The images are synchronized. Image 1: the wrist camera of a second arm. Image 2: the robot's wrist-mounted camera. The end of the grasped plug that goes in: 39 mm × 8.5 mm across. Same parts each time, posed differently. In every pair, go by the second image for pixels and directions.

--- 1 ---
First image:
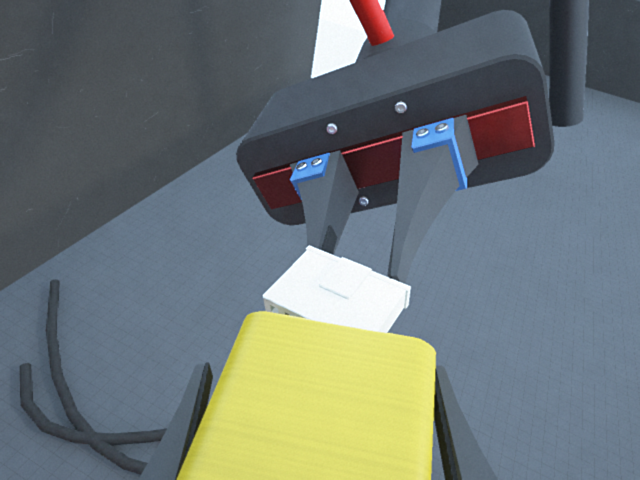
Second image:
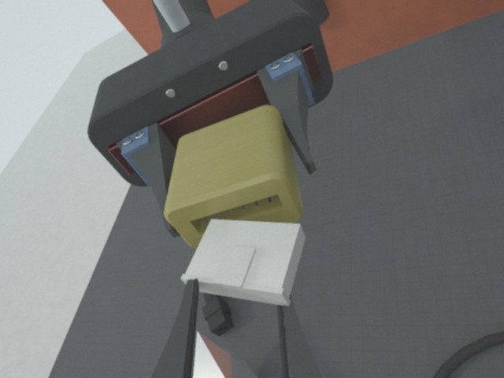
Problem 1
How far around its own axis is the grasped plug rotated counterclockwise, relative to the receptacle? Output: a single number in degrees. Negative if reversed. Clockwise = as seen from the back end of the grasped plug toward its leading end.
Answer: -3
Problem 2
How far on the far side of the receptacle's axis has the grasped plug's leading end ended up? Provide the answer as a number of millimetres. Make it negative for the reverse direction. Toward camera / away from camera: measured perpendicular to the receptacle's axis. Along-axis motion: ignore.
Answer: -1.2
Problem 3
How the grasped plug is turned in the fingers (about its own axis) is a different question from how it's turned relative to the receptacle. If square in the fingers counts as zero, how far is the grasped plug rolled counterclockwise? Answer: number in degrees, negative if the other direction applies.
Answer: 23

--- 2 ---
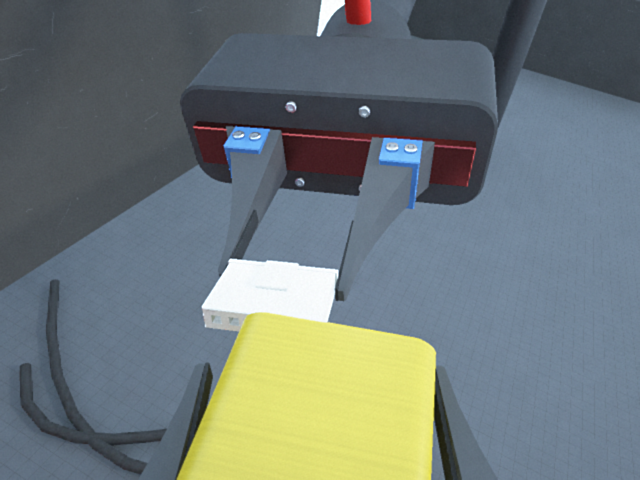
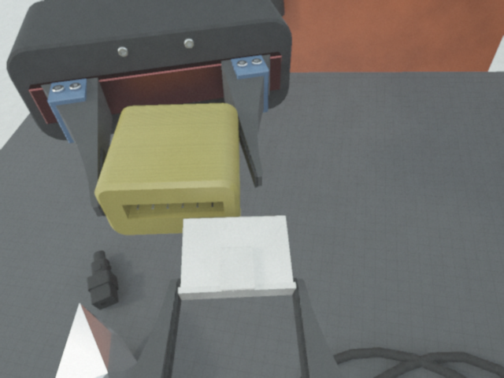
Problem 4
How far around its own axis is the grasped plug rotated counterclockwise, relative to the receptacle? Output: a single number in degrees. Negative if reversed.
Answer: -3
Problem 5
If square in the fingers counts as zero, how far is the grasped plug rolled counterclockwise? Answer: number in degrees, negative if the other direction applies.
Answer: 0

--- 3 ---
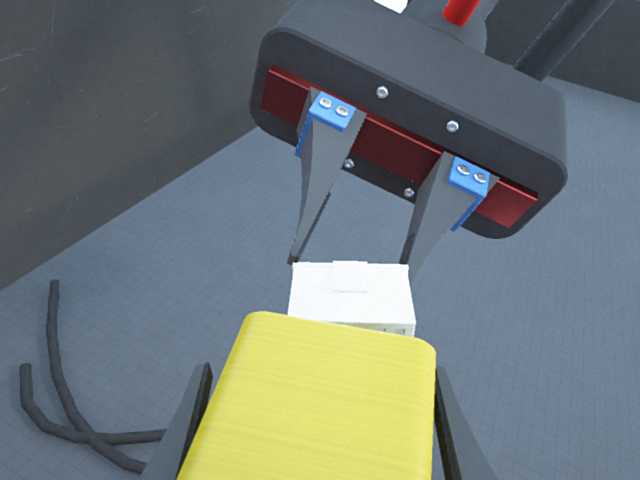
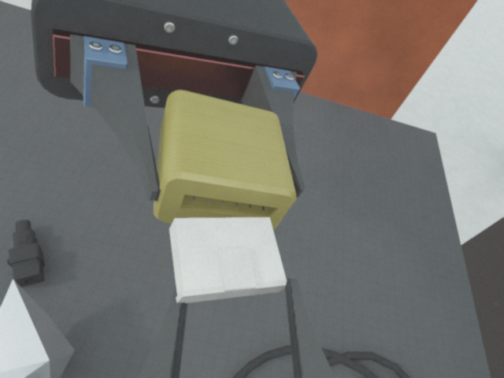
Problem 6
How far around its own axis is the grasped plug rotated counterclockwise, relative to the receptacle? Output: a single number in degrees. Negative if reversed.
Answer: -1
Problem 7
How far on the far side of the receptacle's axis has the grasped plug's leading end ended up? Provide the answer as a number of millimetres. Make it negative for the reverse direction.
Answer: -1.7
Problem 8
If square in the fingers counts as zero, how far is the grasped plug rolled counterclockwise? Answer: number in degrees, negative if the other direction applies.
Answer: -22
